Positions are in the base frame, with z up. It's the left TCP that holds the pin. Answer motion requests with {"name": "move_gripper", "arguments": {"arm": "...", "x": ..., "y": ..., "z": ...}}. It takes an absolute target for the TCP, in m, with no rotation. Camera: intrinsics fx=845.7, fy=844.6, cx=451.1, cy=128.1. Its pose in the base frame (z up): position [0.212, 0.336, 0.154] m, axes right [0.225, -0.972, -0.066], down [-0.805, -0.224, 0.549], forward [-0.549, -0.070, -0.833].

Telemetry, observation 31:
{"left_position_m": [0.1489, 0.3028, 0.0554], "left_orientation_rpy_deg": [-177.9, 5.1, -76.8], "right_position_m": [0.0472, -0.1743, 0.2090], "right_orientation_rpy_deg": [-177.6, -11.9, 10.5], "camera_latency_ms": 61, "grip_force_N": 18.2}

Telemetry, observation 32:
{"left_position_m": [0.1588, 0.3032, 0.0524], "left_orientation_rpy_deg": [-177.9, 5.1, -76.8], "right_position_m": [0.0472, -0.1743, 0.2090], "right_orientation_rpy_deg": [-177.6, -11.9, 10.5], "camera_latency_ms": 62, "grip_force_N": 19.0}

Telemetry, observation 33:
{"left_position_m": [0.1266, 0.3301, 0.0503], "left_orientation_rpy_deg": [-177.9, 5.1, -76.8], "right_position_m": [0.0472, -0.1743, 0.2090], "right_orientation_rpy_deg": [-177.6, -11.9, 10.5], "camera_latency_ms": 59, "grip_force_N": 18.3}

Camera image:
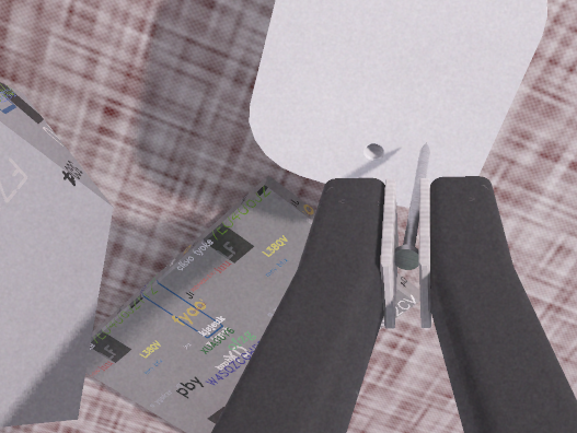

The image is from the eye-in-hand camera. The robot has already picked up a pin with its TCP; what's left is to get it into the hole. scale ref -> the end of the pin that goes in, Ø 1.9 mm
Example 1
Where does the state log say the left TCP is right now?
[0.1266, 0.3301, 0.0503]

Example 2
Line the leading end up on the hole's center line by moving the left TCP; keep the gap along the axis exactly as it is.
{"name": "move_gripper", "arguments": {"arm": "left", "x": 0.1193, "y": 0.3388, "z": 0.0503}}

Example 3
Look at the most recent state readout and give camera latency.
59 ms
